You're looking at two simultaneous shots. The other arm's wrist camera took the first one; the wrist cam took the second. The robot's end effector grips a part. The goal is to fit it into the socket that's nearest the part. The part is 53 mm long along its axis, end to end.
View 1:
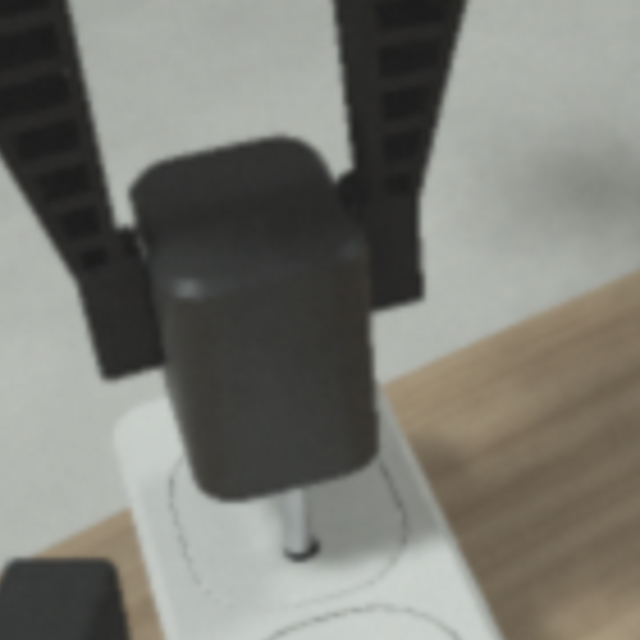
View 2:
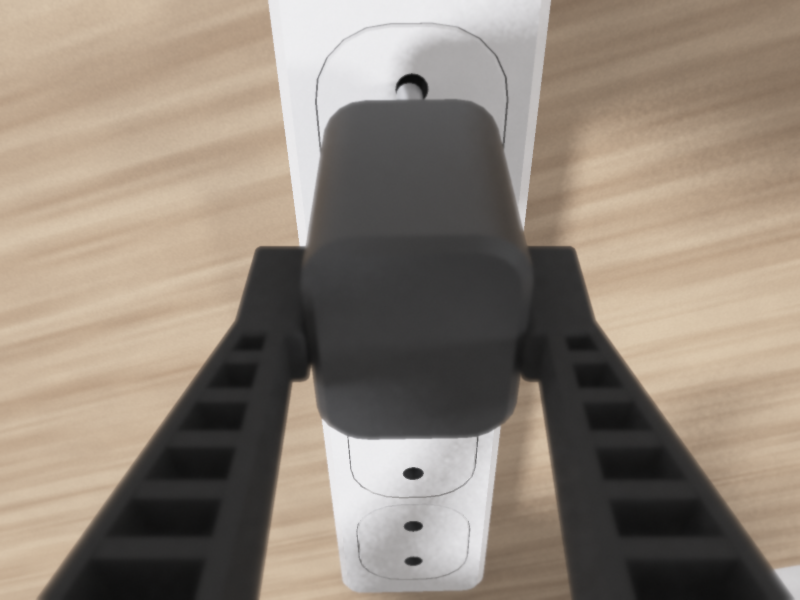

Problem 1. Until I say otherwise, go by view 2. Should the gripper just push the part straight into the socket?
Yes. It's lined up and straight, so push it straight in.
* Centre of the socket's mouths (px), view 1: (285, 505)
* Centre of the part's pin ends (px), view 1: (282, 502)
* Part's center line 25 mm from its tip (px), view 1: (263, 373)
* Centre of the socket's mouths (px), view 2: (412, 140)
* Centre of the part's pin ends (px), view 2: (409, 145)
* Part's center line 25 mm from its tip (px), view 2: (412, 225)
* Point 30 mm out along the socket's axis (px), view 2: (416, 238)
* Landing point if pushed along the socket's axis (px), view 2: (409, 142)
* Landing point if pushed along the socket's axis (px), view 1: (282, 507)
